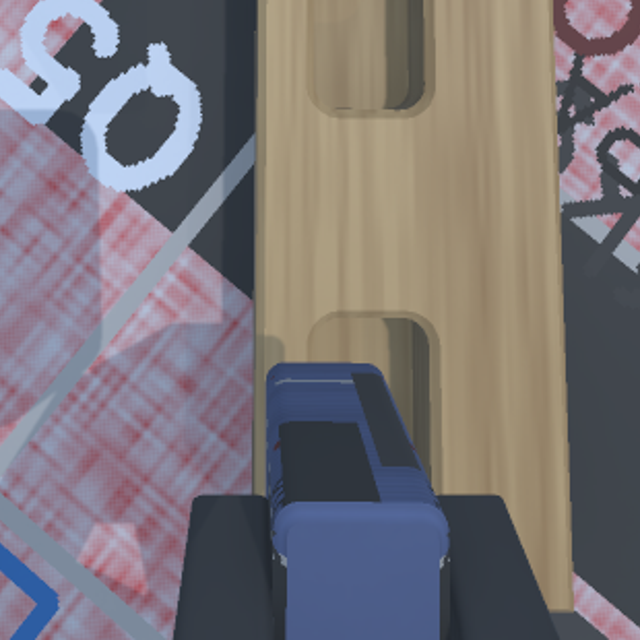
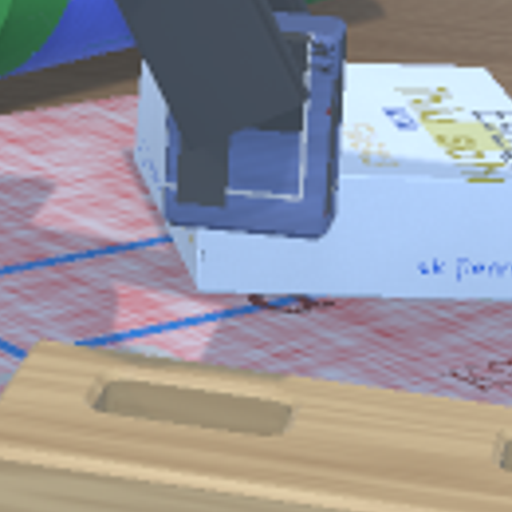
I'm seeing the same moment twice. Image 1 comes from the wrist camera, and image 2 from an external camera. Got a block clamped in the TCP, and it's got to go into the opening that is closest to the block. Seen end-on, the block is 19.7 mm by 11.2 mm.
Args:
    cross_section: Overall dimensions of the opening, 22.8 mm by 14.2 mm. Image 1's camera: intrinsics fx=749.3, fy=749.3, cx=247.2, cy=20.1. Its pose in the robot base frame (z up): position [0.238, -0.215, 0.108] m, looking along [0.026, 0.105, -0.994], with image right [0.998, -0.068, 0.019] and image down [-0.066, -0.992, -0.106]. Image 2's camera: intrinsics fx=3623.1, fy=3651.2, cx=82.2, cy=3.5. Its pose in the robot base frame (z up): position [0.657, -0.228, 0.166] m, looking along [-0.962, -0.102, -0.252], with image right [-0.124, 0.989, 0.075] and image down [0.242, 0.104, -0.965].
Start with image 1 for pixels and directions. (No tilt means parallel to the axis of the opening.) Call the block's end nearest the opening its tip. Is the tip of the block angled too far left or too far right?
Too far right
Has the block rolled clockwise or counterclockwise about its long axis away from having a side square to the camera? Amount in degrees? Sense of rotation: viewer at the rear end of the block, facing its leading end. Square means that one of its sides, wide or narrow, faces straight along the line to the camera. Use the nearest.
clockwise, 11.1 deg
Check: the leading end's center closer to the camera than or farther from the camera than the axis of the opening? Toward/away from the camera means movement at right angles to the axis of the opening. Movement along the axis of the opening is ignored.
closer
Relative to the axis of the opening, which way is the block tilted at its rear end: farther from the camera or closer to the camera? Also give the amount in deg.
farther, 1.6 deg
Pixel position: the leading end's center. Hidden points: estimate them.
x=324, y=466
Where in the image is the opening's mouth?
x=374, y=417
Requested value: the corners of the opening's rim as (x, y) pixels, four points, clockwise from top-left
x=315, y=320, x=430, y=320, x=434, y=518, x=315, y=518
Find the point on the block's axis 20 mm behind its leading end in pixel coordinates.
x=352, y=621
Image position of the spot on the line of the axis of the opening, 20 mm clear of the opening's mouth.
x=413, y=507
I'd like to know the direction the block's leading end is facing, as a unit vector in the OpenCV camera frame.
[0.00, 0.07, 1.00]
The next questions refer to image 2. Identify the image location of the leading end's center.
x=249, y=222
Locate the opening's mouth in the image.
x=193, y=400
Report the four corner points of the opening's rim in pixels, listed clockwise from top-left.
x=111, y=367, x=296, y=394, x=279, y=435, x=87, y=407
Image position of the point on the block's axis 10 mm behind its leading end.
x=254, y=140
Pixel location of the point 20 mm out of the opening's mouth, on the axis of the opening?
x=207, y=239
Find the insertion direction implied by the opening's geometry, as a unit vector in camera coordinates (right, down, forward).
[-0.08, 0.96, 0.25]
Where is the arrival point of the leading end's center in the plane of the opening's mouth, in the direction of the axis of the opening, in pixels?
x=235, y=381
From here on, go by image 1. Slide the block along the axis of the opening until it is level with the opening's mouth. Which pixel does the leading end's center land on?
x=304, y=386
